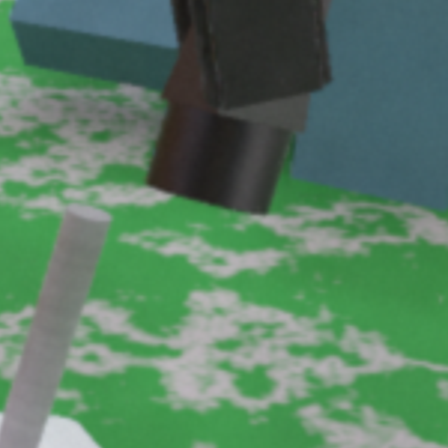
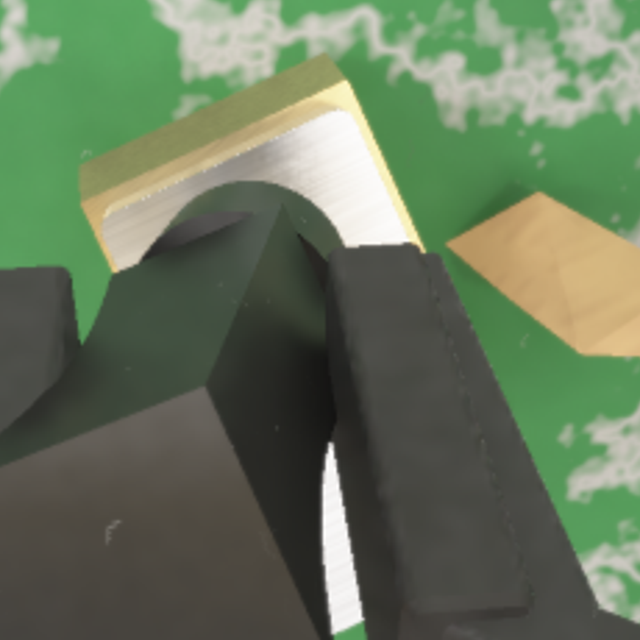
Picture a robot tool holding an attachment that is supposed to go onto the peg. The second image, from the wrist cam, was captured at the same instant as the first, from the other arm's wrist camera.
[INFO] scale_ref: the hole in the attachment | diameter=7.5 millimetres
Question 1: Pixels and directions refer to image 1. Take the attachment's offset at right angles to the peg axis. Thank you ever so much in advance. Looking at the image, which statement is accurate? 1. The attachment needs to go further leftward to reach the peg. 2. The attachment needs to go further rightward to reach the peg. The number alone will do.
1
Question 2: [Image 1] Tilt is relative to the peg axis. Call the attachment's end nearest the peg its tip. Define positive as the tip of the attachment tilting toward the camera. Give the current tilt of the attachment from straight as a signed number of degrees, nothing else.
11
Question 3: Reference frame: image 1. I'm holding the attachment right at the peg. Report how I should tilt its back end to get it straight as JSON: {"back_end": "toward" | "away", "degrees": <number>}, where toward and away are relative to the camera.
{"back_end": "toward", "degrees": 11}
